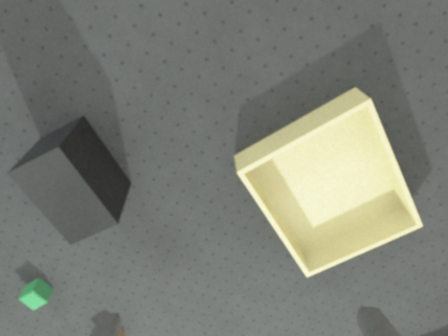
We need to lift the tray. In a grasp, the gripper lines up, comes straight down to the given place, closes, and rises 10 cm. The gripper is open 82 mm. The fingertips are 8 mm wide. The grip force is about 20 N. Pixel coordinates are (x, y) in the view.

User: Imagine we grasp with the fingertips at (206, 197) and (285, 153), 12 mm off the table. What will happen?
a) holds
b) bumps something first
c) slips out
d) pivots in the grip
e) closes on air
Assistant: a
